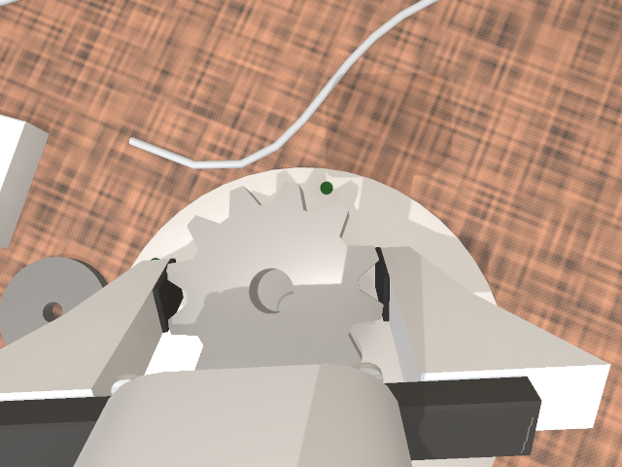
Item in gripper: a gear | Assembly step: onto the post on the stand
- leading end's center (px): (278, 290)
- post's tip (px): (294, 309)
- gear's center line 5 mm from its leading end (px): (274, 290)
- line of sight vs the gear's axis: 10°
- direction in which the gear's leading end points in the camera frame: [0.11, 0.11, 0.99]
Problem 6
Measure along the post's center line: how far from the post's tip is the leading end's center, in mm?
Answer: Hard to tell from nearly end-on: about 8 to 21 mm. A look from the side would settle it.
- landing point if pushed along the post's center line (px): (283, 290)
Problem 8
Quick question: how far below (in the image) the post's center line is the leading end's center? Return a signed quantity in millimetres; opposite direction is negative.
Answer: -5.3
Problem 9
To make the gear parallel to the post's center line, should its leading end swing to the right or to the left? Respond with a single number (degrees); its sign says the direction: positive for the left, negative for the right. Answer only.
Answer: 3
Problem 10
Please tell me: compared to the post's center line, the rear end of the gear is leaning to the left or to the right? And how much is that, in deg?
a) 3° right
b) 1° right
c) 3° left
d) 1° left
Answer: c
